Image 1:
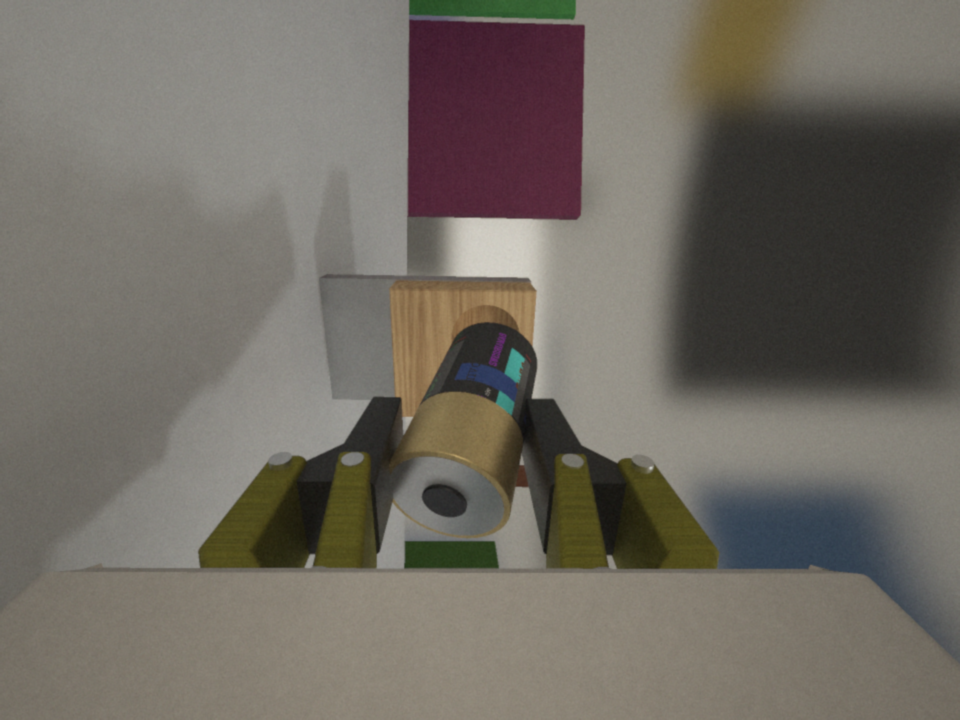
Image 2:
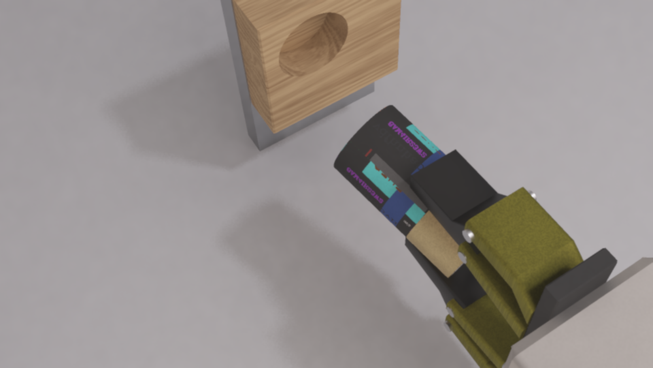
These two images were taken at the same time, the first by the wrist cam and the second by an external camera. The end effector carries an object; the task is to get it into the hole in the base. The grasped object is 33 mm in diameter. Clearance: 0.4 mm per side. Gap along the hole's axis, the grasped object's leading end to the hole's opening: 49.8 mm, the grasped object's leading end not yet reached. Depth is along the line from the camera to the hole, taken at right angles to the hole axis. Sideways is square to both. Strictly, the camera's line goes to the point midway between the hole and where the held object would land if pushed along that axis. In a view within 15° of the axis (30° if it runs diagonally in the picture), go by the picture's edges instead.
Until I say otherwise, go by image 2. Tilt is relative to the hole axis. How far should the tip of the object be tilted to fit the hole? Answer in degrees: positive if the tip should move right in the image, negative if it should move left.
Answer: +8°
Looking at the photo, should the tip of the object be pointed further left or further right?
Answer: It should be pointed further right.
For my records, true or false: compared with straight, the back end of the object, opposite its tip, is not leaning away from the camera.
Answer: False
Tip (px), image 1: (492, 360)
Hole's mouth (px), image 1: (485, 338)
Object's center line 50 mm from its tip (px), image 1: (456, 464)
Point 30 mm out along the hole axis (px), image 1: (488, 361)
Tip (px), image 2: (363, 135)
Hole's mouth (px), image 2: (313, 45)
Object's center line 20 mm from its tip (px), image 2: (400, 171)
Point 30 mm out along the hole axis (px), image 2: (352, 93)
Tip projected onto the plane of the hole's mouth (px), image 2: (297, 53)
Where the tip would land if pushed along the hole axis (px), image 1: (486, 322)
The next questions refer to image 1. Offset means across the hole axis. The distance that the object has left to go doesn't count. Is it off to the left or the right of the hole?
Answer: right
